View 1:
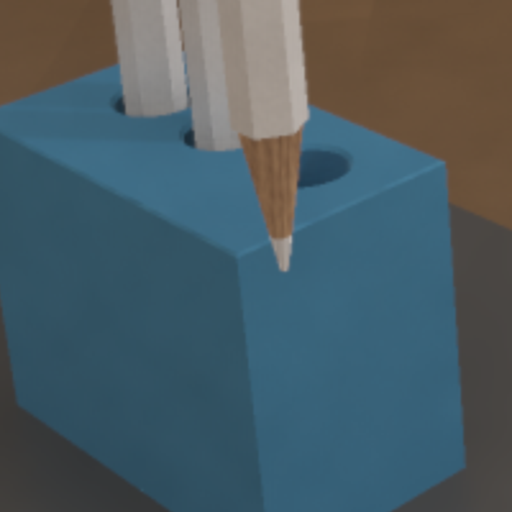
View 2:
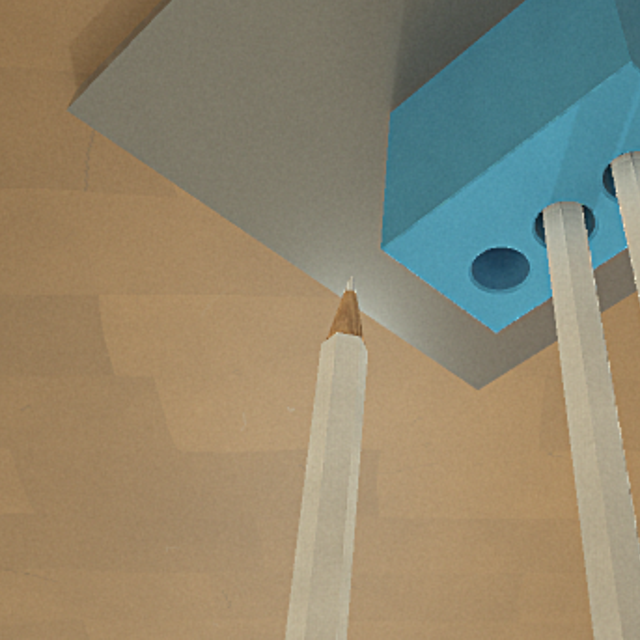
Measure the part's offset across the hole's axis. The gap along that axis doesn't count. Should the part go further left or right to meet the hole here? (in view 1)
right
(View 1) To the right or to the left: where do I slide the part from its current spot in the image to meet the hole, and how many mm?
To the right, 3.4 mm
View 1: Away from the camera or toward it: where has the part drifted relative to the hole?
Toward it
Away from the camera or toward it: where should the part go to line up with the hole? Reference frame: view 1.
Away from it
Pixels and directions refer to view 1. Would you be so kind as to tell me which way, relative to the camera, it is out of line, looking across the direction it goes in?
Toward the camera
